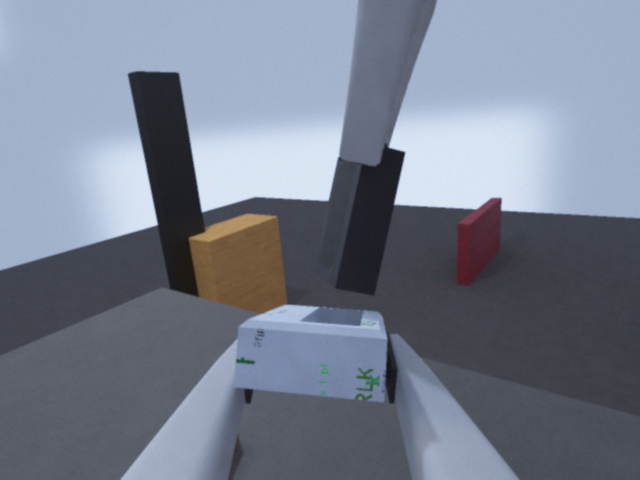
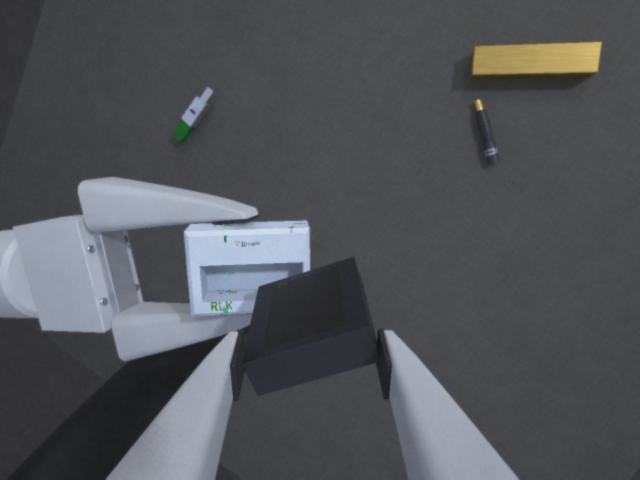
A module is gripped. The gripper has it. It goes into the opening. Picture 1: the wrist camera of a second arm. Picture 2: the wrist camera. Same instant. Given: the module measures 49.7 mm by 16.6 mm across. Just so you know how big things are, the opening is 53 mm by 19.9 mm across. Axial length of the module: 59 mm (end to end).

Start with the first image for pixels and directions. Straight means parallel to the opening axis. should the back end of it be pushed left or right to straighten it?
left
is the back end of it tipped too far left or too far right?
right
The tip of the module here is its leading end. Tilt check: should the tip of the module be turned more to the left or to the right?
right
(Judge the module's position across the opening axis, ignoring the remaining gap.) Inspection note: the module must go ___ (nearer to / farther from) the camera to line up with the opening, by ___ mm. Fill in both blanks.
Nearer to, 29.5 mm
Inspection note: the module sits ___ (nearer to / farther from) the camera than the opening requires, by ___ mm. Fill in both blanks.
Farther from, 29.5 mm
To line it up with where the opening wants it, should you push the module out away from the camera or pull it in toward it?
Pull in
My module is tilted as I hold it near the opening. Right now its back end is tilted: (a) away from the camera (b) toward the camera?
b
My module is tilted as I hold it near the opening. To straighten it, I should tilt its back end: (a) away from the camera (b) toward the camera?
a
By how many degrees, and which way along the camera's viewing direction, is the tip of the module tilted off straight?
5° away from the camera
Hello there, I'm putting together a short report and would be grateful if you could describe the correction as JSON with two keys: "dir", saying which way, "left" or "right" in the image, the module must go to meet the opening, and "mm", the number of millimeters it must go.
{"dir": "left", "mm": 0.9}
